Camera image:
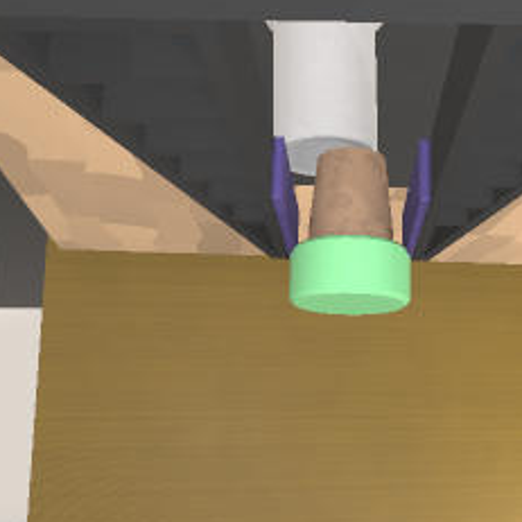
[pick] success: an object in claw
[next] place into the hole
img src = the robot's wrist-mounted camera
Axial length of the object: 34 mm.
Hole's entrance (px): (325, 157)
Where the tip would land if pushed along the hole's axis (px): (351, 155)
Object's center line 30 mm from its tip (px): (349, 285)
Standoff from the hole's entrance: 1 mm
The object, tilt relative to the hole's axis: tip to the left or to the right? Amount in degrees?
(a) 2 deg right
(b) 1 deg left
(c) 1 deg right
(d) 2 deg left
a
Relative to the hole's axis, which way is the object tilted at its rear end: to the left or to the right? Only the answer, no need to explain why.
Left
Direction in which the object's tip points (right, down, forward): [0.01, -0.98, 0.20]
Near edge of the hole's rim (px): (324, 140)
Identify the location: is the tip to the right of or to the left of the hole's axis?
Right
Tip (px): (351, 160)
